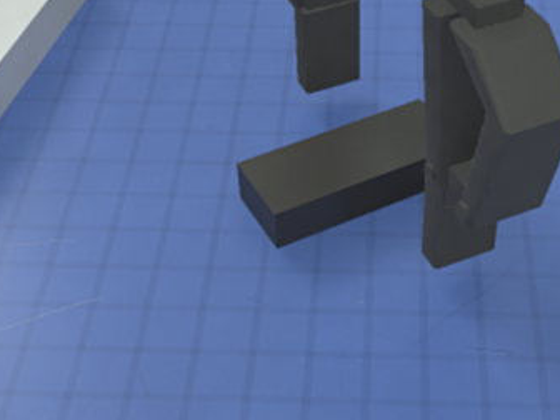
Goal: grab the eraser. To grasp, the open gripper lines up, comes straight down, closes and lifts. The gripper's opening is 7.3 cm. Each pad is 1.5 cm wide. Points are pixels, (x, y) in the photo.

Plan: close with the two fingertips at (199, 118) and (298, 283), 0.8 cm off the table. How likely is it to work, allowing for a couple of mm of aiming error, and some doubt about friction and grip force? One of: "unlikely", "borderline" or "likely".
likely
